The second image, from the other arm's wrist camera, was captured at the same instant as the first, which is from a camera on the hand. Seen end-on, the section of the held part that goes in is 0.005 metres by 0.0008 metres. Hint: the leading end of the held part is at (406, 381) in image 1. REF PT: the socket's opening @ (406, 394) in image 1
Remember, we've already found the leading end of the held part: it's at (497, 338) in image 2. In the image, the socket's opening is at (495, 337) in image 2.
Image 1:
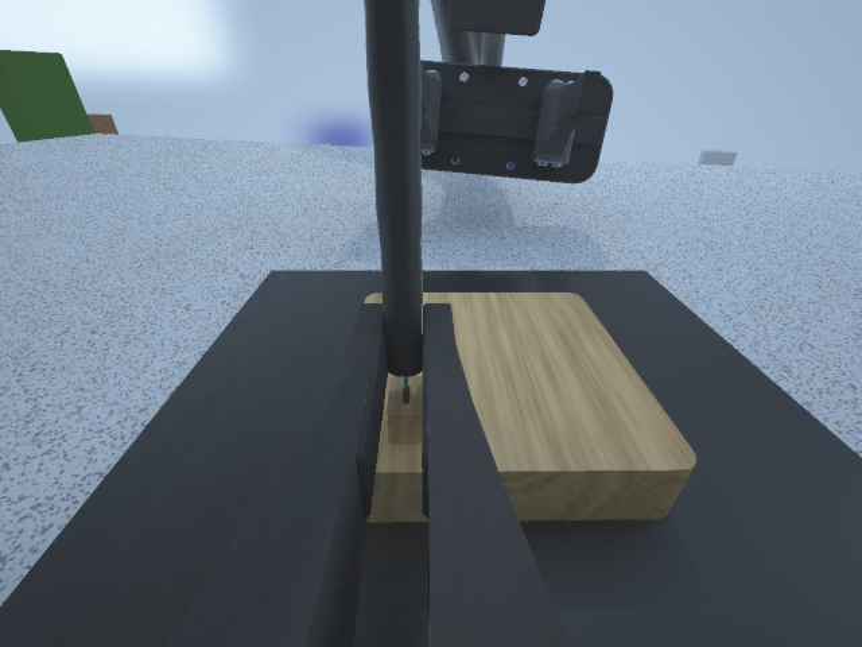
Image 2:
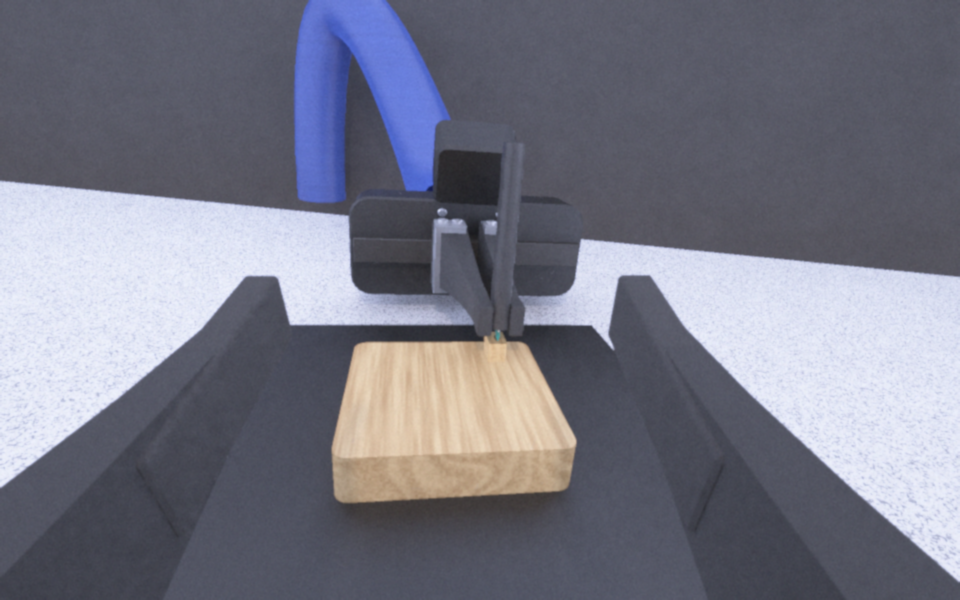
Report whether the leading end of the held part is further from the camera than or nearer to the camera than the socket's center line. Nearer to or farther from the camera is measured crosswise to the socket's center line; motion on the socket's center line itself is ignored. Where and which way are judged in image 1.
further
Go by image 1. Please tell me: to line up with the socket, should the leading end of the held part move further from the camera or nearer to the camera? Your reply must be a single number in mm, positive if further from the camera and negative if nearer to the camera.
-2.7
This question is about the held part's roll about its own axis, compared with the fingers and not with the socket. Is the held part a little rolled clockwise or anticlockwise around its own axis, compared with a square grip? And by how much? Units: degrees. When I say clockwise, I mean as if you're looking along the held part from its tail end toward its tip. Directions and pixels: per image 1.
0 degrees
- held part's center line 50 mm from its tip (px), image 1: (396, 112)
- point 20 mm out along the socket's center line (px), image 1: (403, 311)
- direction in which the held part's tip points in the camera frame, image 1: [0.00, 0.85, 0.53]
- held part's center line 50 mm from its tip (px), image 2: (507, 217)
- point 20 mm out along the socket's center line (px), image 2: (499, 292)
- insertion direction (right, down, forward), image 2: [-0.07, 0.93, 0.36]
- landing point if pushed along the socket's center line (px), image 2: (496, 340)
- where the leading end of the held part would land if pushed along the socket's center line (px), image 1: (406, 385)
